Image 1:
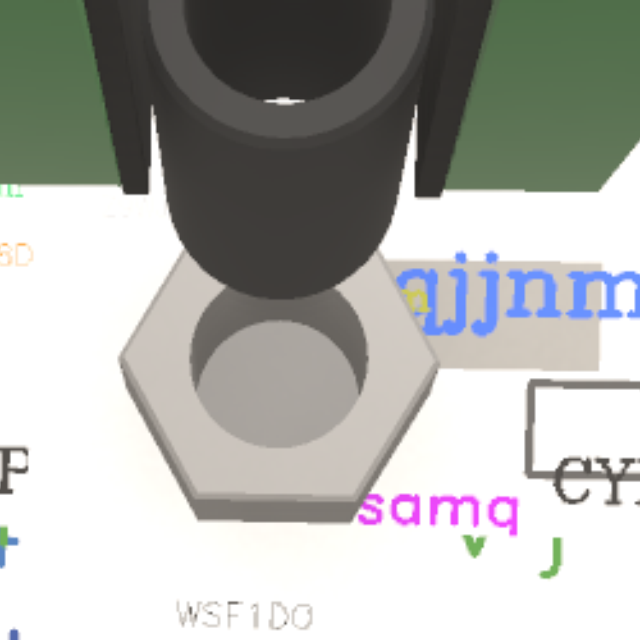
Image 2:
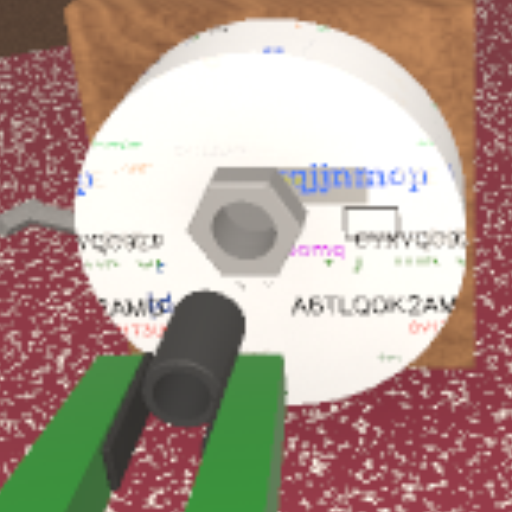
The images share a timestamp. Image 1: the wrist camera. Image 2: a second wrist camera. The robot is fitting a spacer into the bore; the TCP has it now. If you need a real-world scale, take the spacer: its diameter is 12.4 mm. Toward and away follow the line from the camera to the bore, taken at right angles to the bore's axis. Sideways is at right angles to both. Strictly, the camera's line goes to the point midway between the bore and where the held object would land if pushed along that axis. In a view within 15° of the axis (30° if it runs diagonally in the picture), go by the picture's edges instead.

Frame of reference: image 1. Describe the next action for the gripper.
It's lined up and straight, so slide it straight in.
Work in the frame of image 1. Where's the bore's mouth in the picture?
(278, 358)
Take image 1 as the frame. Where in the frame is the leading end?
(281, 182)
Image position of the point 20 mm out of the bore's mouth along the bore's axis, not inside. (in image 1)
(281, 273)
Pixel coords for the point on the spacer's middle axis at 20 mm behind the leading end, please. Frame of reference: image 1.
(286, 19)
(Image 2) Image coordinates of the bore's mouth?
(244, 231)
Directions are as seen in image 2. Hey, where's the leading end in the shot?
(209, 322)
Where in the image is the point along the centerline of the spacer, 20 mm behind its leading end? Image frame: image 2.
(184, 388)
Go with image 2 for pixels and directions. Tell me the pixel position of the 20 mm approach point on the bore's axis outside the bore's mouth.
(226, 278)
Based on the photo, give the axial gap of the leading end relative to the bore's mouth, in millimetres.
36 mm
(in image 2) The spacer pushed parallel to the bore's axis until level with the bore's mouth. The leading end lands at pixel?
(243, 231)
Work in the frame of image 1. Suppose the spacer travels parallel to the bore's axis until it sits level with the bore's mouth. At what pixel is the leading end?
(277, 358)
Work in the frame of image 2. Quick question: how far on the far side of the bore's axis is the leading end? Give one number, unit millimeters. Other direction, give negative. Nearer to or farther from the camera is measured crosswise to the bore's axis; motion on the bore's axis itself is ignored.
0
